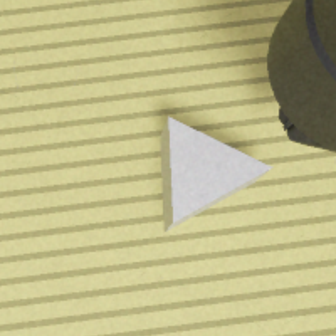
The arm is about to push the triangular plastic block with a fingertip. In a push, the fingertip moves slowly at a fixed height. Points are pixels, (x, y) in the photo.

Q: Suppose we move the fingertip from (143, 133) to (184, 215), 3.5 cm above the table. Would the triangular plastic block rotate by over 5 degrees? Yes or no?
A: Yes

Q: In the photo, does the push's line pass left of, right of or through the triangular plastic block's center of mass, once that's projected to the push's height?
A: Left of it

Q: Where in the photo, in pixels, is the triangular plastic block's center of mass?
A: (198, 176)

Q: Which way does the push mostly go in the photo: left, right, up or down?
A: down
